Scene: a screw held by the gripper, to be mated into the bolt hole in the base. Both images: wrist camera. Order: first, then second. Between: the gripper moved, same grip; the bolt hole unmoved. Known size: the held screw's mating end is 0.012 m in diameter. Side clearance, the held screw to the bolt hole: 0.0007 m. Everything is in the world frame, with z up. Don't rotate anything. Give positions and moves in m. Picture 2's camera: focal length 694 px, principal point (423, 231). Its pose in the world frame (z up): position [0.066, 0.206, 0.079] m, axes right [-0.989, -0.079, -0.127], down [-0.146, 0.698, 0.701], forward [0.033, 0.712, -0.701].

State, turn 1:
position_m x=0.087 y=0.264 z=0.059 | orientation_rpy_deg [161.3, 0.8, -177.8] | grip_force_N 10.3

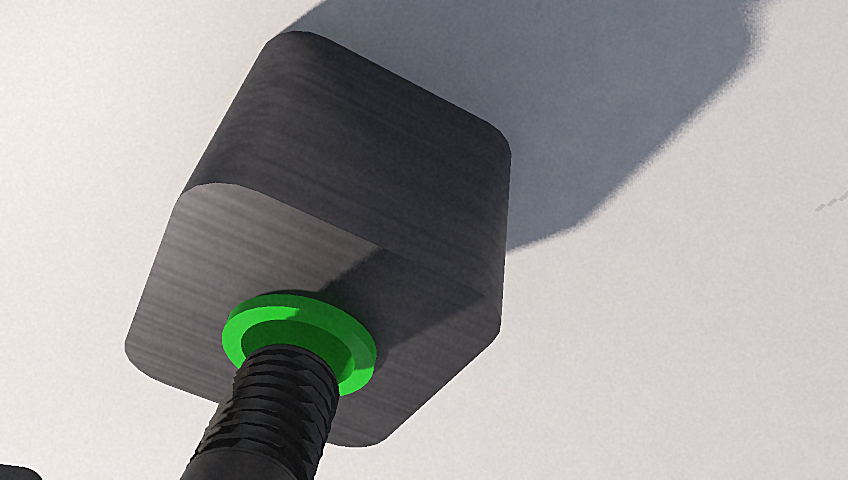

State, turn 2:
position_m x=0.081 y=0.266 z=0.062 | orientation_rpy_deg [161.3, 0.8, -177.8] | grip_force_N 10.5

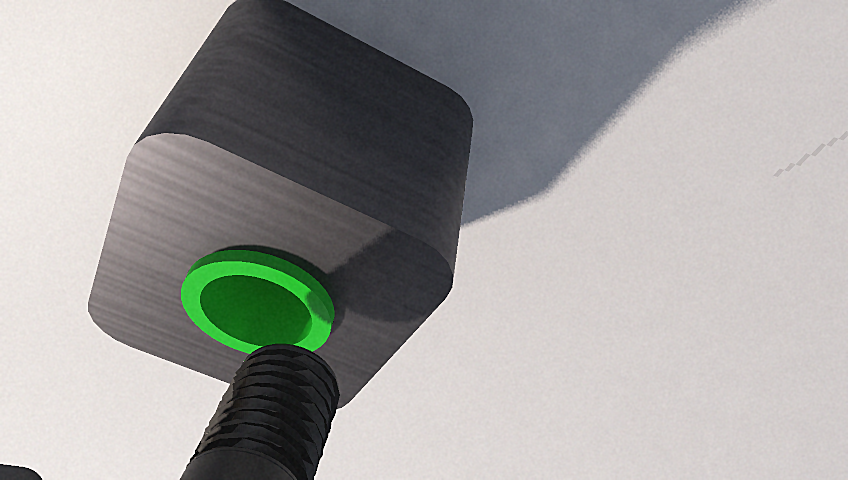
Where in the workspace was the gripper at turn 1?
x=0.087 y=0.264 z=0.059
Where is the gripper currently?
x=0.081 y=0.266 z=0.062
